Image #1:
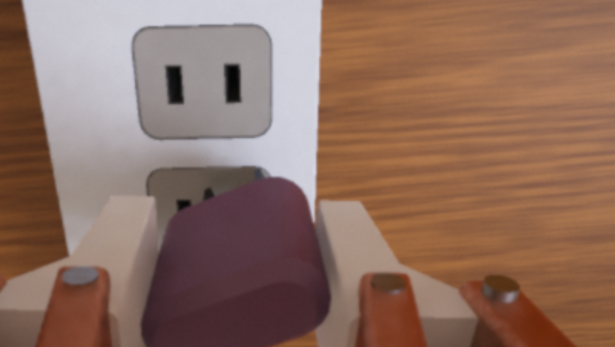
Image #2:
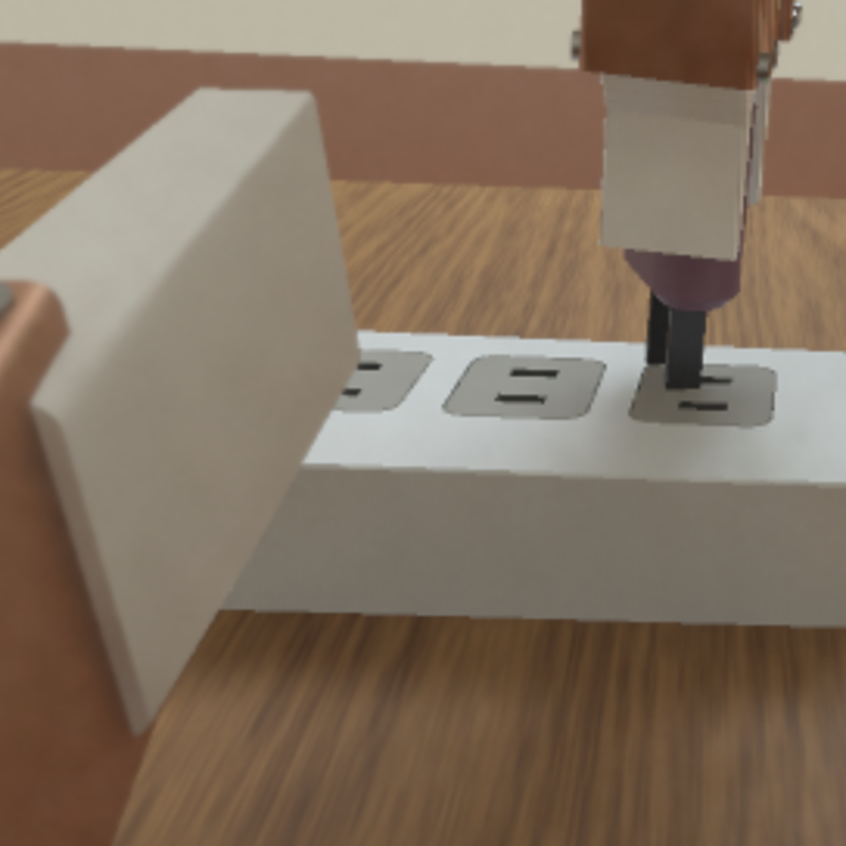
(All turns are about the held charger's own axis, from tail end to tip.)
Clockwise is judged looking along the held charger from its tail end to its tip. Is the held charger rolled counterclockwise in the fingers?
yes
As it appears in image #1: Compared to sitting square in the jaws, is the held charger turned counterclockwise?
yes
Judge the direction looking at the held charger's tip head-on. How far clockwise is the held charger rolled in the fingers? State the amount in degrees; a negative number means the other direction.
24.3
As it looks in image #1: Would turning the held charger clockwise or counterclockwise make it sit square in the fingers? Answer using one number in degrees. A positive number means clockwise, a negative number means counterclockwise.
24.3
